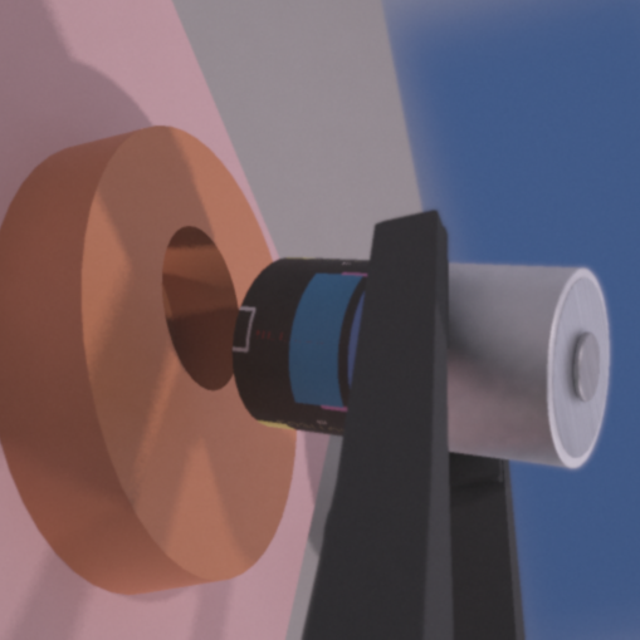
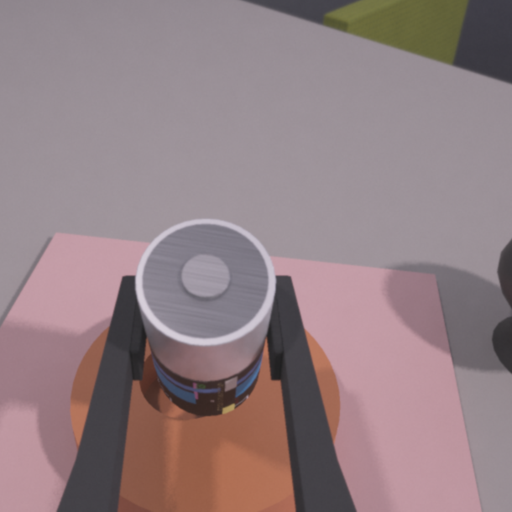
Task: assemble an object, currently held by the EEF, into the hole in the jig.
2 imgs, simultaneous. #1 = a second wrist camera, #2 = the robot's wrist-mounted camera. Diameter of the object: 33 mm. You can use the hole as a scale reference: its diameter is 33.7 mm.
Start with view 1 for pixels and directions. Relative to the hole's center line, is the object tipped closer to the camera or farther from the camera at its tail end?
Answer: Closer
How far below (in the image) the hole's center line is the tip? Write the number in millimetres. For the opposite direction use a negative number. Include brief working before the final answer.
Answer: Tip at (284, 340), hole at (204, 306)
Gap along the axis ≈ 16.0 mm
Pushed straight in, it lands at (210, 356)
Its miss has a component of 49.4 px down in the image
Scale that way ≈ 5.0 px/mm
Offset = 49.4 / 5.0 = 9.9 mm
Answer: 9.9
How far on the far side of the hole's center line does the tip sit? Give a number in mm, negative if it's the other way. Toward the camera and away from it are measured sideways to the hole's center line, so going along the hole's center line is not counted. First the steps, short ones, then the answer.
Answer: View 1: tip at (284, 340), hole at (204, 306)
View 2: tip at (207, 363), hole at (188, 376)
Let g be the gap along the axis, d the offset away from view 1's camera, and s the offset downward in view 1
s ≈ 9.9 mm
In view 1 it looks 13.8 mm out along the axis: 0.91 g + 0.42 d - 0.01 s = 13.8
In view 2 it looks 6.2 mm across the axis (right is positive): 0.7 d + 0.72 s = 6.2
Solving: g = 15.9 mm, d = -1.3 mm
Answer: -1.3
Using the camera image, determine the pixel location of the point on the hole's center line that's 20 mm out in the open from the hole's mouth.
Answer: (296, 286)
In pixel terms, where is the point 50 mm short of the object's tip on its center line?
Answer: (521, 361)
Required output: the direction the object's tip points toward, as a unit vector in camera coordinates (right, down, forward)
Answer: [-0.90, 0.01, 0.44]
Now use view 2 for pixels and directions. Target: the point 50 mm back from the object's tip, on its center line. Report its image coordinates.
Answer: (205, 297)
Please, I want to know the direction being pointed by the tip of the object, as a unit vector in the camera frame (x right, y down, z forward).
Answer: [0.01, 0.56, 0.83]
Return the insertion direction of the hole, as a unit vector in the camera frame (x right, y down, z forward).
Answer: [0.00, 0.81, 0.58]
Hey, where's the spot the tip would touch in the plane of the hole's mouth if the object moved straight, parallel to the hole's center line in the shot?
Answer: (207, 394)
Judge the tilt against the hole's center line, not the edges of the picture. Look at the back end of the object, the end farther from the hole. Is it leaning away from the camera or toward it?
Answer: Toward it
